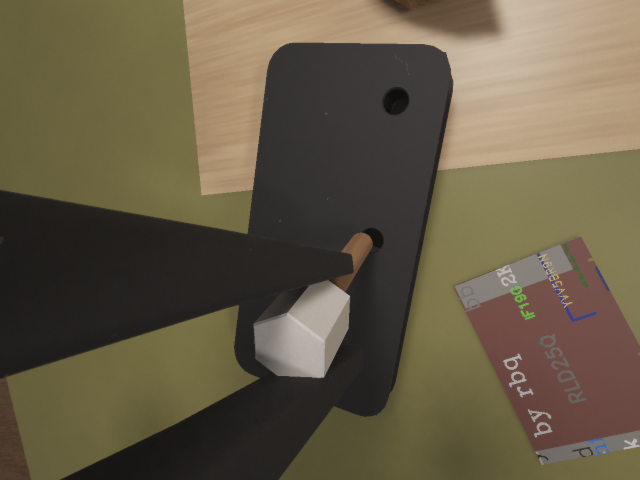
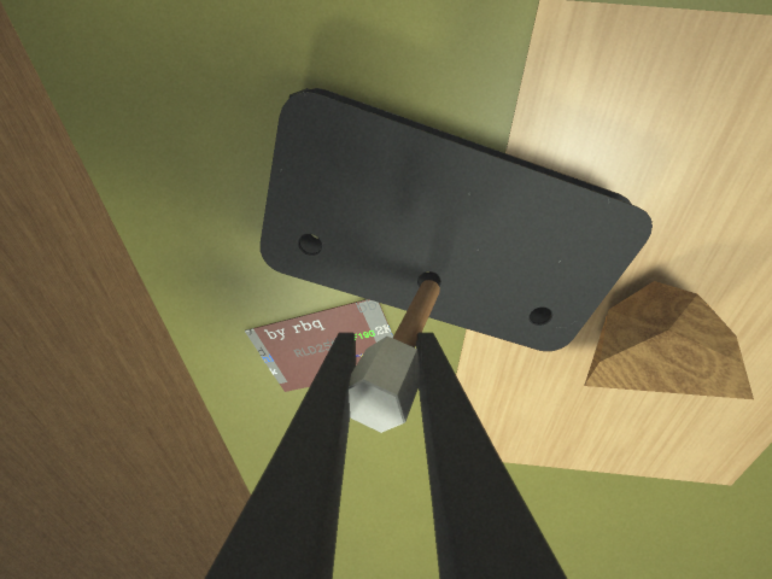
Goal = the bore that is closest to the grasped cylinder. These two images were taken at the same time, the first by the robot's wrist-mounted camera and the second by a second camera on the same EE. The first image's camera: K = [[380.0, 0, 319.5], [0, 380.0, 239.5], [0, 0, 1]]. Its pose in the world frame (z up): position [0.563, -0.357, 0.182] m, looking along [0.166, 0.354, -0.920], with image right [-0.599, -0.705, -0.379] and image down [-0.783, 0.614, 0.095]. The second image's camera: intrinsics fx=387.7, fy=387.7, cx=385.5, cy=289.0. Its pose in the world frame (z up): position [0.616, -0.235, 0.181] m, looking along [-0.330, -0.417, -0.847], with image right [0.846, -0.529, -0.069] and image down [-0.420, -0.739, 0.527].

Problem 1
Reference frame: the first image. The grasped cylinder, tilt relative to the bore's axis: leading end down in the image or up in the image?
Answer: Up

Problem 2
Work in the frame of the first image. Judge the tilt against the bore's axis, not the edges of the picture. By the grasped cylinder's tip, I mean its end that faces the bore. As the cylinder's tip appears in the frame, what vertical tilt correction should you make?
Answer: Tip tilted down

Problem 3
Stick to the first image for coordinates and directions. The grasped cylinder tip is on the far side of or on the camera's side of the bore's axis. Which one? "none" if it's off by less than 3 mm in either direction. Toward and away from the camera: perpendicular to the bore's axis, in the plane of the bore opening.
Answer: none

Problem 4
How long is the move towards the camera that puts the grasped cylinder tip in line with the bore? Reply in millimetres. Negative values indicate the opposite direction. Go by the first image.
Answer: +1.4
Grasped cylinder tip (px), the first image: (361, 243)
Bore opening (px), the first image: (371, 240)
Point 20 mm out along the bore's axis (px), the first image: (357, 245)
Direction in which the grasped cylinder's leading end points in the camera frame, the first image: [0.34, -0.35, 0.87]
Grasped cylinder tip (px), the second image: (430, 288)
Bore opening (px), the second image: (429, 281)
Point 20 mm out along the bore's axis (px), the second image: (430, 306)
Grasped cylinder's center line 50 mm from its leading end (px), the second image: (394, 362)
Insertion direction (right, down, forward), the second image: [0.07, -0.53, 0.85]
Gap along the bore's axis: 8.7 mm
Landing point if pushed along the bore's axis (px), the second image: (429, 278)
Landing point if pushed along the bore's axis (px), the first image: (367, 240)

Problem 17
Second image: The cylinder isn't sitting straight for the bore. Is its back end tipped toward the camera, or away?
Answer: Toward

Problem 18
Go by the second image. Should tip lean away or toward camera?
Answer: toward
